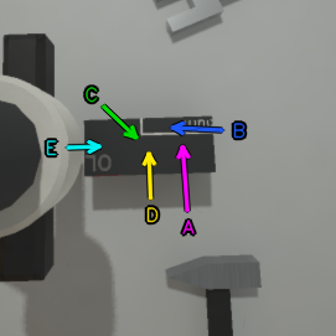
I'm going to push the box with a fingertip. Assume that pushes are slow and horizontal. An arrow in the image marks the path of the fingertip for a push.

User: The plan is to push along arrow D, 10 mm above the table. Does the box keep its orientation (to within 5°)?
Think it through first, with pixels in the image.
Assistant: The push goes from [150, 198] to [148, 153].
In the image, it goes mostly up.
The center of mass is at [148, 145].
The push's line passes through the center of mass.
Pushing up, through the center of mass, slides it with almost no turn.
Answer: Yes.
